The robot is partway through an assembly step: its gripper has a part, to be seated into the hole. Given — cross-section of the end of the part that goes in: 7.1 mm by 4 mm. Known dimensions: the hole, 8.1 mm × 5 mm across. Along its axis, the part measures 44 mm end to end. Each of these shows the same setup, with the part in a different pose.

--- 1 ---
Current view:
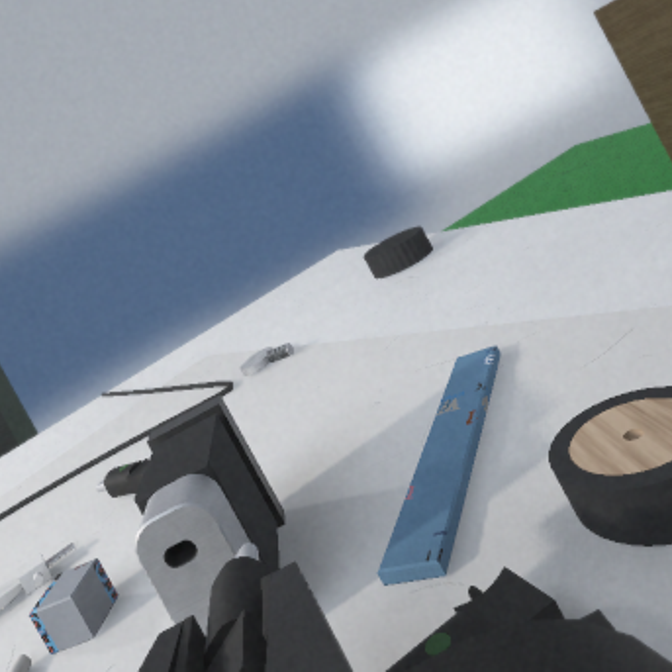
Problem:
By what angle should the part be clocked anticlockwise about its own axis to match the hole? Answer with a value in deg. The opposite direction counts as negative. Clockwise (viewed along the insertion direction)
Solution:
-31

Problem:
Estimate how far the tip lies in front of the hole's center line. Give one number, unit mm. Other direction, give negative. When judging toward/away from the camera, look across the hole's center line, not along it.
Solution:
11.0

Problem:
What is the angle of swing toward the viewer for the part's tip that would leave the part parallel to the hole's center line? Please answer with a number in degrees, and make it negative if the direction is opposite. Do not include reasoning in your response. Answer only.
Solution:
-2

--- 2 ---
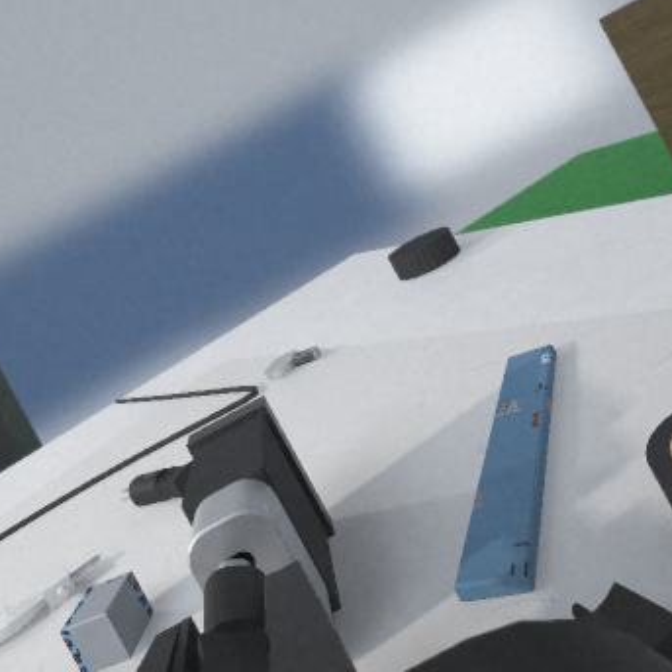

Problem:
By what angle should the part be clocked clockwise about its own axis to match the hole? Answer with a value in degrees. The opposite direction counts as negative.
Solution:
-26

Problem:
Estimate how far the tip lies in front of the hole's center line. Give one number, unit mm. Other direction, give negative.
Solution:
1.2

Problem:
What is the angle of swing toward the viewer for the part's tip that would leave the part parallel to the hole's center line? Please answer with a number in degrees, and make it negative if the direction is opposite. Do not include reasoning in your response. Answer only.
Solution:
3
